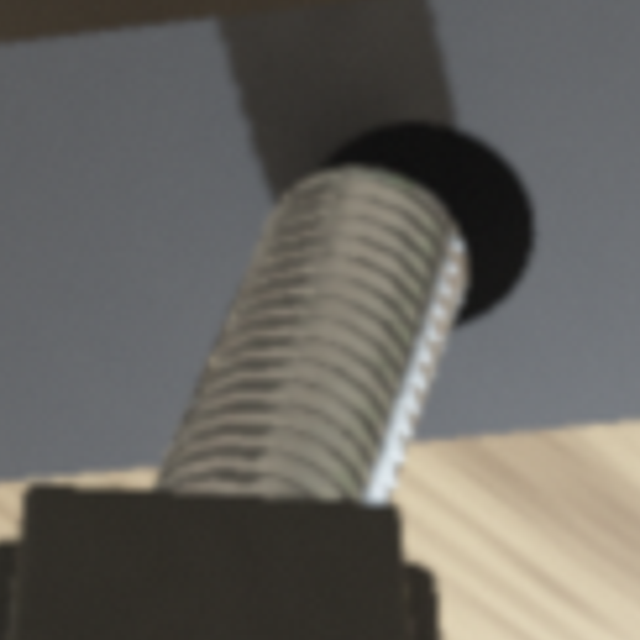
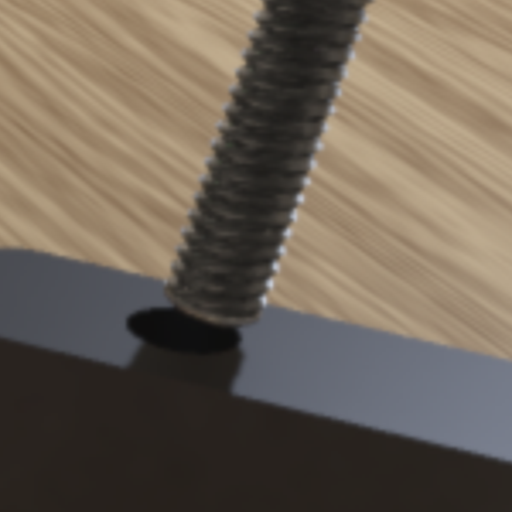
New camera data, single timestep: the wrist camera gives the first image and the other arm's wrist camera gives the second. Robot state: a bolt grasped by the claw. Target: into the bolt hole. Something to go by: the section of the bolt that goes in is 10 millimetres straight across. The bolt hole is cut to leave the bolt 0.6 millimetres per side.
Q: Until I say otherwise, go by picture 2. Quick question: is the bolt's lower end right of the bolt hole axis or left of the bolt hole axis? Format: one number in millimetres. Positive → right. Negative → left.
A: +2.1
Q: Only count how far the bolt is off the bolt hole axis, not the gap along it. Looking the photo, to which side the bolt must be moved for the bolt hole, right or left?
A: Left
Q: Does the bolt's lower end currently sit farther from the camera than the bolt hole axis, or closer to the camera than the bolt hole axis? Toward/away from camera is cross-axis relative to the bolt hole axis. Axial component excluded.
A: Closer
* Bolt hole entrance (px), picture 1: [417, 228]
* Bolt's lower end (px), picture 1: [365, 254]
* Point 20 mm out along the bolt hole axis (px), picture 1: [391, 427]
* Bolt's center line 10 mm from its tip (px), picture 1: [322, 364]
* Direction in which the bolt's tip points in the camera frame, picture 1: [0.26, -0.52, 0.81]
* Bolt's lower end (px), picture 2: [210, 305]
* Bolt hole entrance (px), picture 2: [183, 330]
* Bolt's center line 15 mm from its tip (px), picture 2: [261, 159]
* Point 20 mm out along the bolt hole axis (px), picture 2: [219, 131]
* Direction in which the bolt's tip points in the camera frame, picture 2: [-0.22, 0.83, 0.51]
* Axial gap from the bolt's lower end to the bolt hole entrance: 3.2 mm
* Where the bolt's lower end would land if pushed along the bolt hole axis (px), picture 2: [204, 337]
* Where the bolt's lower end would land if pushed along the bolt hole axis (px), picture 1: [369, 225]
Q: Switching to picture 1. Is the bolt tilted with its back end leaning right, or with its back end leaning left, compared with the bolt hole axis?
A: Left
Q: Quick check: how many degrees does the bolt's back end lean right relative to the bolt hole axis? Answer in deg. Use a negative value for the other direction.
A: -6
